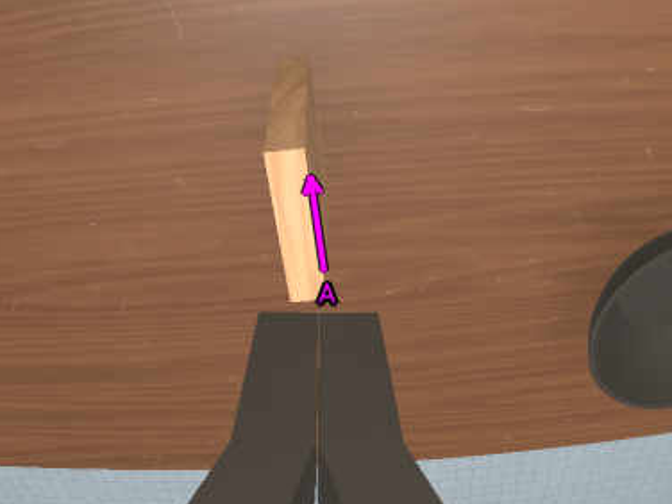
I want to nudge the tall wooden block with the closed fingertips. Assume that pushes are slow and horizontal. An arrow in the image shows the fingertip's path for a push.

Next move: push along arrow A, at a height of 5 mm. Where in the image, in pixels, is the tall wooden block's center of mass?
(300, 169)

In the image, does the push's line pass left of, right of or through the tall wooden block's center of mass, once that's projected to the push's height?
Through it

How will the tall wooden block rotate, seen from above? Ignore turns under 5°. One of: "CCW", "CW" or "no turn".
no turn
